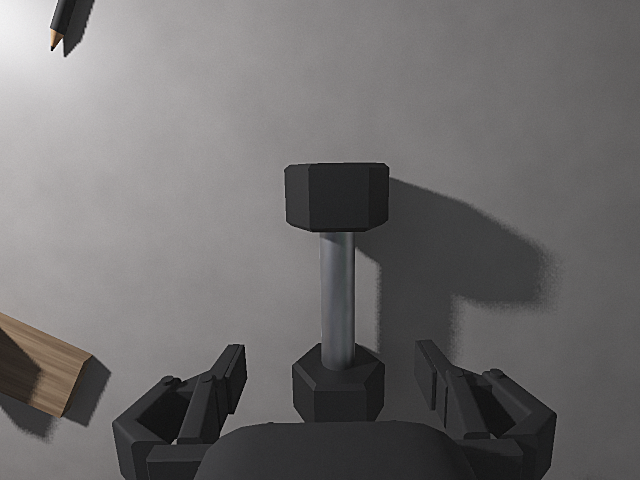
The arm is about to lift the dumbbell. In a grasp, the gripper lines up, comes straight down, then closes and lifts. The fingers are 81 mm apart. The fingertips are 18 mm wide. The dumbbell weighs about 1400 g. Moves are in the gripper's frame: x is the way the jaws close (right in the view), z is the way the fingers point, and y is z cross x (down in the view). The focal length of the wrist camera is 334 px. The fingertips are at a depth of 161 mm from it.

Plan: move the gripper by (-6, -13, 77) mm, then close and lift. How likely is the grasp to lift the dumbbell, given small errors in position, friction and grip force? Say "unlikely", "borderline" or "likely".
borderline

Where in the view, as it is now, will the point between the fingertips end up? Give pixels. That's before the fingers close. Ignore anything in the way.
(319, 281)

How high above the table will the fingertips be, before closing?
26 mm
